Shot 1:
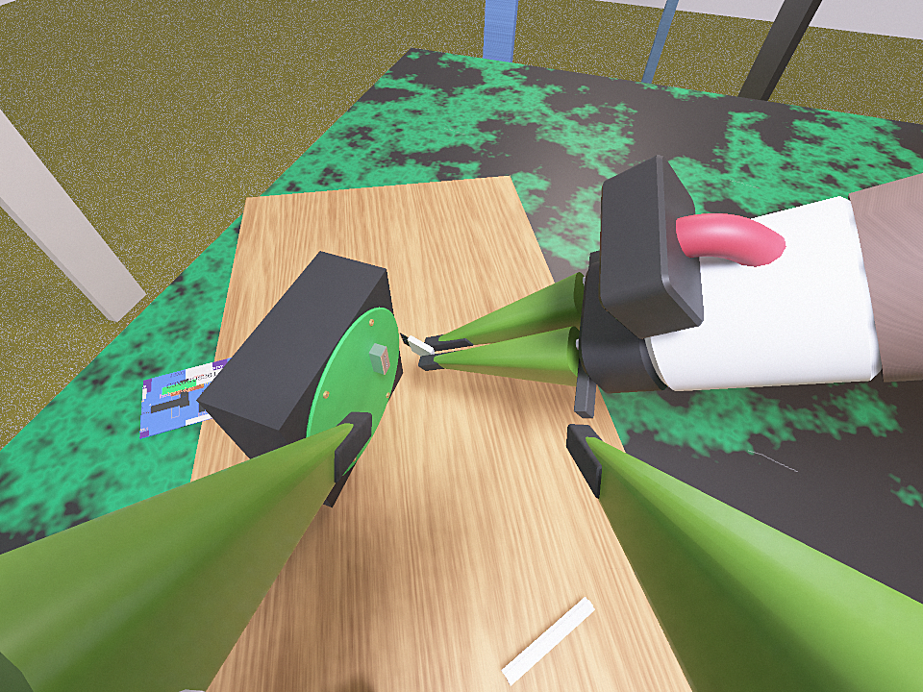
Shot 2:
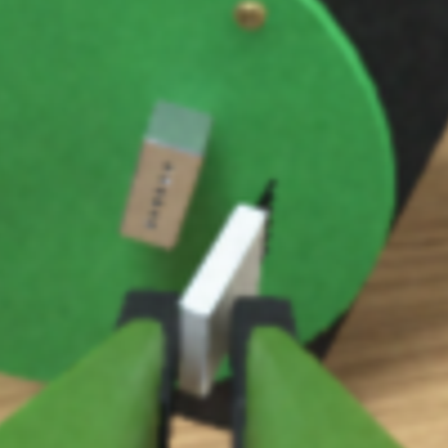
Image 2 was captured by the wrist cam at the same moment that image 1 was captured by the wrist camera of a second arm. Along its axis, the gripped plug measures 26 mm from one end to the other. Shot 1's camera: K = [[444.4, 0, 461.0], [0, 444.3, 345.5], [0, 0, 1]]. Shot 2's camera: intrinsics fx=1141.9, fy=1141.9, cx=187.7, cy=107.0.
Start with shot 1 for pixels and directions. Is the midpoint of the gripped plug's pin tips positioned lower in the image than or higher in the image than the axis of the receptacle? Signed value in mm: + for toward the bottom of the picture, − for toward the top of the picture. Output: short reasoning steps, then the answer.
Leading end at (401, 338), receptacle at (385, 361)
Gap along the axis ≈ 5.4 mm
Pushed straight in, it lands at (394, 335)
Its miss has a component of 26.7 px toward the top of the picture
Scale that way ≈ 1.54 px/mm
Offset = 26.7 / 1.54 = 17.3 mm
So: -17.3
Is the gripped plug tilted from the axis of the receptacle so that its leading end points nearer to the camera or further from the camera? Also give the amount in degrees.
7° further
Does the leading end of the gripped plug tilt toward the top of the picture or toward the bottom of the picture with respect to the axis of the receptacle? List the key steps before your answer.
Leading end at (401, 338)
20 mm back along its center line: (426, 352)
If it were straight, that would be at (430, 346)
The difference has a component of 6.5 px toward the bottom of the picture
At about 1.56 px/mm, that's 6.5 / 1.56 = 4.2 mm
Its tail end leans asin(4.2 / 20) = 12° that way, so its leading end points toward the top of the picture
So: Up
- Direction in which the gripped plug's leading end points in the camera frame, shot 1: [-0.83, -0.46, 0.31]
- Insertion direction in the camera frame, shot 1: [-0.94, -0.28, 0.19]
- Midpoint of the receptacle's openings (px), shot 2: (158, 197)
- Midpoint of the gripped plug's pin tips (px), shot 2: (269, 215)
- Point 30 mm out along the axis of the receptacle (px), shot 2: (109, 368)
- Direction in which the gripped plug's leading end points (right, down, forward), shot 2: [0.41, -0.58, 0.70]
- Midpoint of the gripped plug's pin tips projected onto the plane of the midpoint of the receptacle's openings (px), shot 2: (274, 187)
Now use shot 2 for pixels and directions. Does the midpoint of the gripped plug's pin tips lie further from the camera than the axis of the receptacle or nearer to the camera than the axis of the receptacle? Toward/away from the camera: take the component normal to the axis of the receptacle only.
Nearer
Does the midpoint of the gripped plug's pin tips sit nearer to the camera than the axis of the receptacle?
Yes
